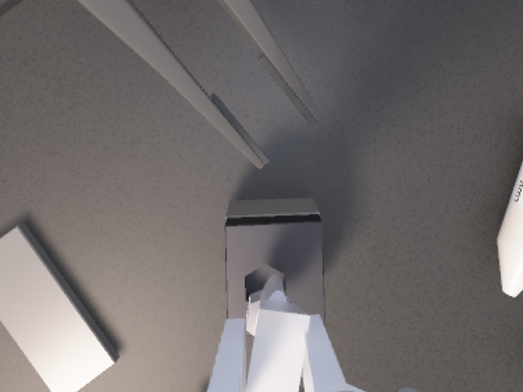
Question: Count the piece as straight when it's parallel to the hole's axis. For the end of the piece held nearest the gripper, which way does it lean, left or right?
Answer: right
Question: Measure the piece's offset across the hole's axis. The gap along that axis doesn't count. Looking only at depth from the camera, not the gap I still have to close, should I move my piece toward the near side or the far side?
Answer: Toward the near side.
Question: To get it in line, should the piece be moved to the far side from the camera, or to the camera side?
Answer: To the camera side, 2 mm.
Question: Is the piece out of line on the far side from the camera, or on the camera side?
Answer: On the far side from the camera, 2 mm.
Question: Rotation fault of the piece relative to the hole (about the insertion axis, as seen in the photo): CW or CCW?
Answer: CW
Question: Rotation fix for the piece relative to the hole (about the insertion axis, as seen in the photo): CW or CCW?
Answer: CCW
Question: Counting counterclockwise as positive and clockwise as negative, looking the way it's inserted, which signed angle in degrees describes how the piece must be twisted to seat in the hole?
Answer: 11.3°
